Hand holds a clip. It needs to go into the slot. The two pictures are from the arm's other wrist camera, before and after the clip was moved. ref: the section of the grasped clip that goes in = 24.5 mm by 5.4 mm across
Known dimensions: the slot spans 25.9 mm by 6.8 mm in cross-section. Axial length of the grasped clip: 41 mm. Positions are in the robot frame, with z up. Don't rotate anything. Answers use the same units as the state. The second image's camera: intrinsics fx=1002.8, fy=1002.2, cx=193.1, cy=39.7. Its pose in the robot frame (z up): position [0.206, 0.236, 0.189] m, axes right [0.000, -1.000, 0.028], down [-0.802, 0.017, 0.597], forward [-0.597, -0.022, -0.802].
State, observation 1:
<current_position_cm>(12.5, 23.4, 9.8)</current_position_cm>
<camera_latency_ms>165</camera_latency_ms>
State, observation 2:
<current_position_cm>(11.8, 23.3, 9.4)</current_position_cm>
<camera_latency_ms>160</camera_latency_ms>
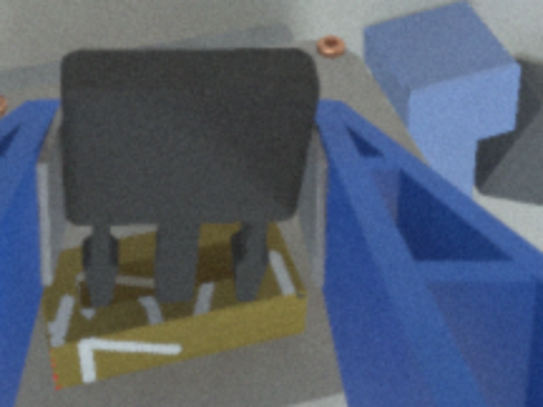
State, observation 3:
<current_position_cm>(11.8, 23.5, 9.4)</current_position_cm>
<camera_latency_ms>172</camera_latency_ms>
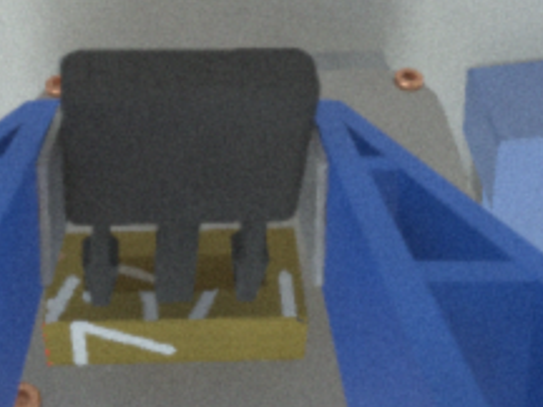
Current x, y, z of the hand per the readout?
(11.8, 23.5, 9.4)
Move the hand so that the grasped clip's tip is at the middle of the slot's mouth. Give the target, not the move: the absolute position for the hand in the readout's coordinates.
(11.5, 23.5, 8.9)
